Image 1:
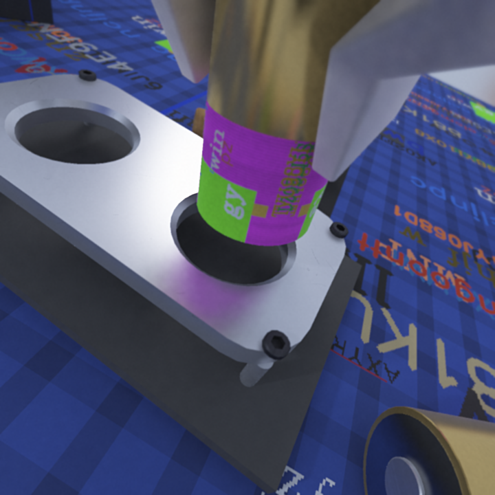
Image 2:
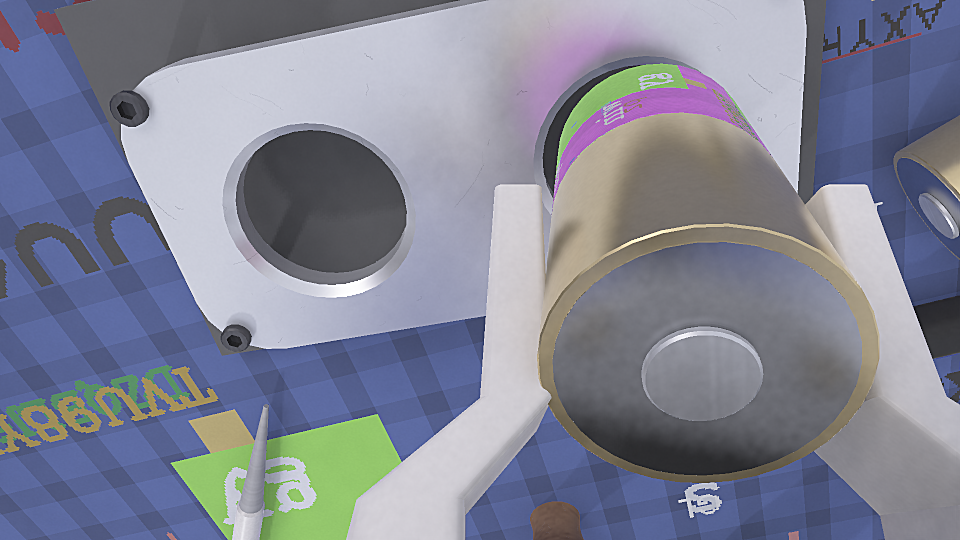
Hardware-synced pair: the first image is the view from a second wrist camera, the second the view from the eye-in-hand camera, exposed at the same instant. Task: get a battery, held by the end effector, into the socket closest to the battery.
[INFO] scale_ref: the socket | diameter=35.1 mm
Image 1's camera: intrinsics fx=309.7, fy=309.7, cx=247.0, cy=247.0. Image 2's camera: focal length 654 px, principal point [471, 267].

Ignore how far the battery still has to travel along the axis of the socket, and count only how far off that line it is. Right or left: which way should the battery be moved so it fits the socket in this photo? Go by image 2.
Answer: left
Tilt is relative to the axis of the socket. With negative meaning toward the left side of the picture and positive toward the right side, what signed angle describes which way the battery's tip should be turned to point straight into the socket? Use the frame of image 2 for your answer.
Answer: -9°
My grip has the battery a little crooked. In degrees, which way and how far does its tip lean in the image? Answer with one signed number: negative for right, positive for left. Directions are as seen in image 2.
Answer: -9°
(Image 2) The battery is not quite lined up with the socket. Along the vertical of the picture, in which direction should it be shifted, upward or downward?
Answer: Downward
